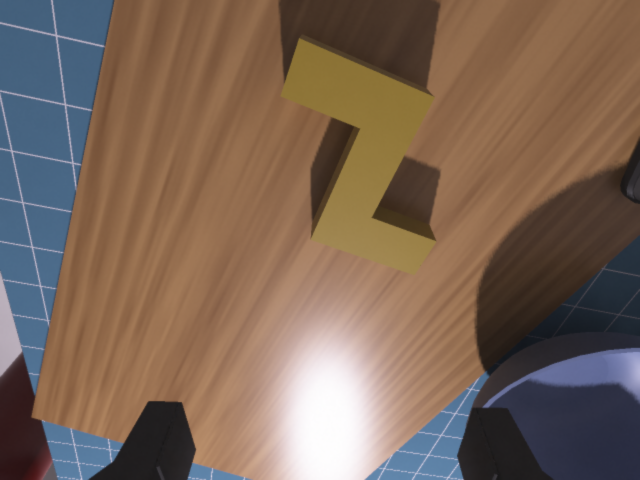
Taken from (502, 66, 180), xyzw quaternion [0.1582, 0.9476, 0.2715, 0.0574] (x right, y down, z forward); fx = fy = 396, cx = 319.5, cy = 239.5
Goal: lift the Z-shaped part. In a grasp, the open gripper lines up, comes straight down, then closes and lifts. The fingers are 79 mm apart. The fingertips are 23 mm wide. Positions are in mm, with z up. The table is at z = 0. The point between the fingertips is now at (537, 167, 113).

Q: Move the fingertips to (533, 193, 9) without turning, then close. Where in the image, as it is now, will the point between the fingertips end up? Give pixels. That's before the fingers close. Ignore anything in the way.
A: (350, 273)

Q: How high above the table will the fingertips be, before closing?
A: 9 mm

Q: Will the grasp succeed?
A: No
